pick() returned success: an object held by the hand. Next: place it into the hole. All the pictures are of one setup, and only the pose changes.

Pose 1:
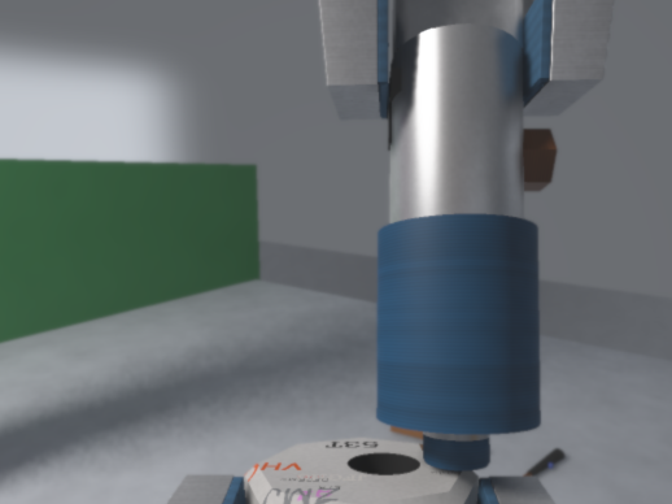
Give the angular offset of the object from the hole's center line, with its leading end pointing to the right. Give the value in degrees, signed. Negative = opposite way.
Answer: 0.0
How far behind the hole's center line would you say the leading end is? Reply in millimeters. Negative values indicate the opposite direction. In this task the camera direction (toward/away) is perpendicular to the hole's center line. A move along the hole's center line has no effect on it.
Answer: -0.9
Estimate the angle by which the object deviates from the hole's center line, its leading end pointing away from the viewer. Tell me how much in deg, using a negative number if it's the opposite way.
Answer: -2.5
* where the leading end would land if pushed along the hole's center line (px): [456, 467]

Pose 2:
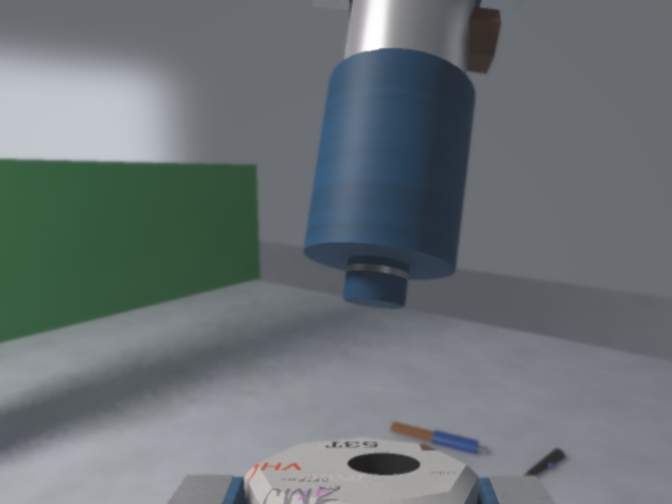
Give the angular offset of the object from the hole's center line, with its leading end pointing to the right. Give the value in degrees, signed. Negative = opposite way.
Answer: -7.3
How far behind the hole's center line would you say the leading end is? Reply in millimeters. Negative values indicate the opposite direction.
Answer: +0.8
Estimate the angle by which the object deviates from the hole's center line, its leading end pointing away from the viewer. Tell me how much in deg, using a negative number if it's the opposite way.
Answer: -5.9
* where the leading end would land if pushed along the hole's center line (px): [372, 461]

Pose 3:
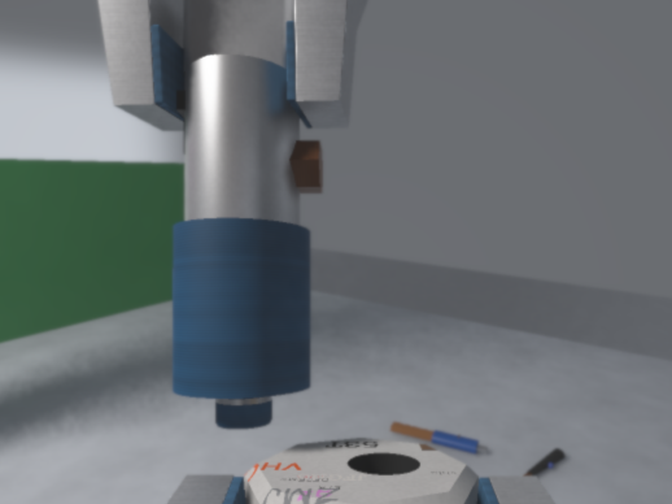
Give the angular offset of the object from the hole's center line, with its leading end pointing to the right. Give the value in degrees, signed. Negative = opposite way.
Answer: +0.4
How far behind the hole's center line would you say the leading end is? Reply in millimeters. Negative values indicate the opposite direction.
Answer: +18.5
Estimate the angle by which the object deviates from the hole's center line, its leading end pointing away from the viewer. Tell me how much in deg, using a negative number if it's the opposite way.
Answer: 0.0
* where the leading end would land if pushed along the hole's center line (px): [244, 441]

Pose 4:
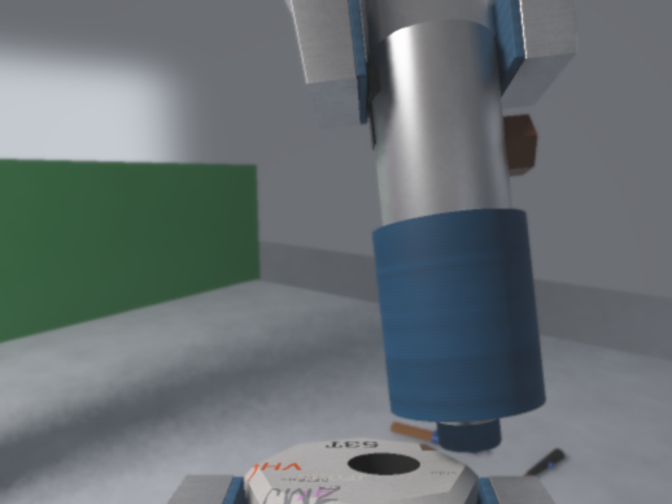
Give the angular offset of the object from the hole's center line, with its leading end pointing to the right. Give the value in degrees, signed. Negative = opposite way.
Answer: +6.1
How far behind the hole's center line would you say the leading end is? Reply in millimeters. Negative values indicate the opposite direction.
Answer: +4.8
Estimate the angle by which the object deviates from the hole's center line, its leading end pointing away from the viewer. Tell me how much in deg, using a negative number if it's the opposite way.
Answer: +1.7
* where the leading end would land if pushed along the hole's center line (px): [469, 459]

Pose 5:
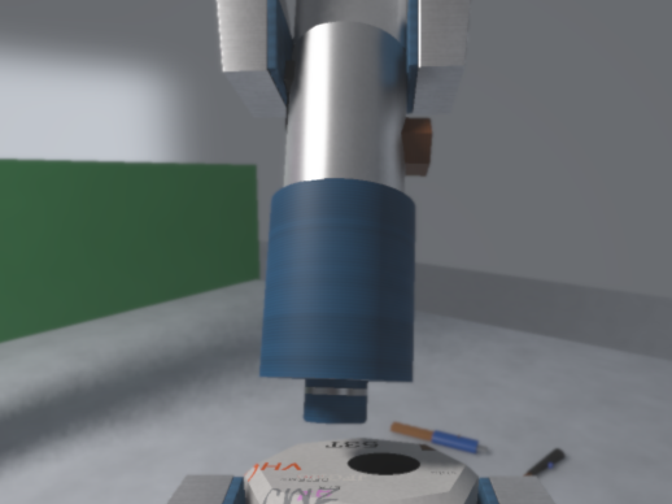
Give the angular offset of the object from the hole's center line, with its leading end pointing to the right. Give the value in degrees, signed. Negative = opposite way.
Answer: -1.8
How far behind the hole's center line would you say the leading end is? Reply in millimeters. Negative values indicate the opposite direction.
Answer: +0.6
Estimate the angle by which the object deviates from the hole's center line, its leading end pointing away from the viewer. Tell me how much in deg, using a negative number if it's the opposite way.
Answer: -8.6
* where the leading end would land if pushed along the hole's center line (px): [334, 462]

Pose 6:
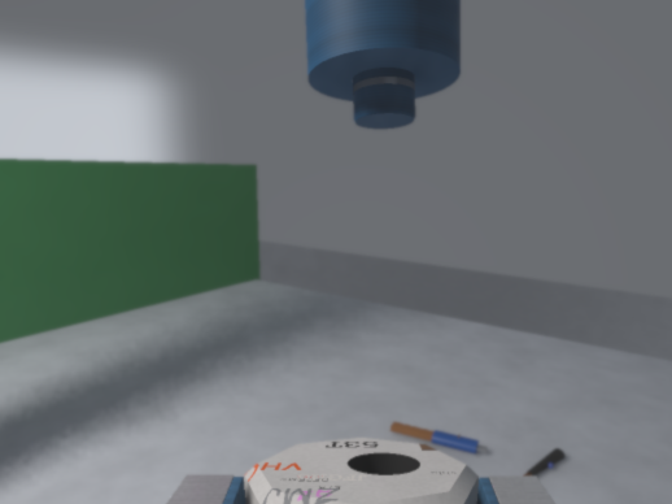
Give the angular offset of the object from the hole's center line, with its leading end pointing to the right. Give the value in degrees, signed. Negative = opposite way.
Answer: +1.5
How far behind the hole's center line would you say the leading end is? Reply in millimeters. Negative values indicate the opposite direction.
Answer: +2.7
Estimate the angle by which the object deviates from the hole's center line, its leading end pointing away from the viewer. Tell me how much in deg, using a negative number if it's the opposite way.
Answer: +7.3
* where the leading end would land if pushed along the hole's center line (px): [383, 458]

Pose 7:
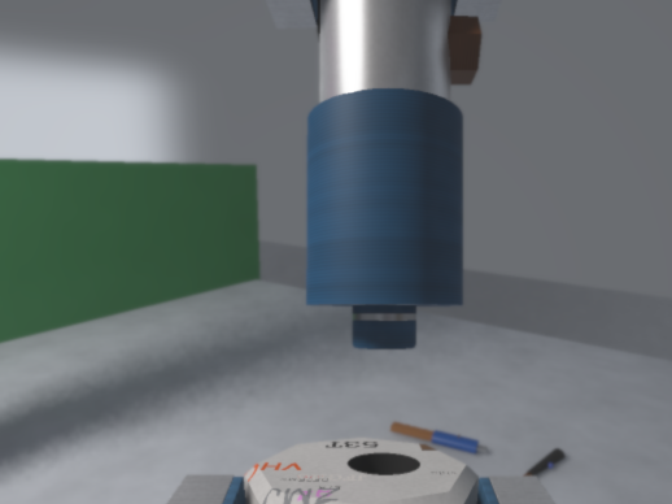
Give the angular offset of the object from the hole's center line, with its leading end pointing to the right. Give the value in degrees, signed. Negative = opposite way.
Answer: 0.0
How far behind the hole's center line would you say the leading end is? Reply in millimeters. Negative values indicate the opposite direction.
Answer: 0.0
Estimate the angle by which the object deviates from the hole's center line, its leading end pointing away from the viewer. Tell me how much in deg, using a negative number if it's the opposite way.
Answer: 0.0
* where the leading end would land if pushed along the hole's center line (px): [383, 463]

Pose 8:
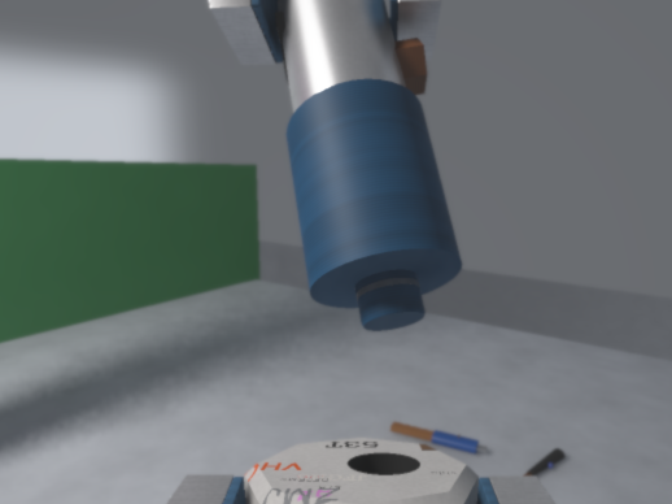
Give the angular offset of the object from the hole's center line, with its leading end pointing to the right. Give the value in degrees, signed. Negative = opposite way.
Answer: +11.0
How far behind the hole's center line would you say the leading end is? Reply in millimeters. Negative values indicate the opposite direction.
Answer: -1.4
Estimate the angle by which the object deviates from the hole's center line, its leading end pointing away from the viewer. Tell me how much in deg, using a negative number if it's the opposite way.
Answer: -15.8
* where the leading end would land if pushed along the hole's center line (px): [393, 465]
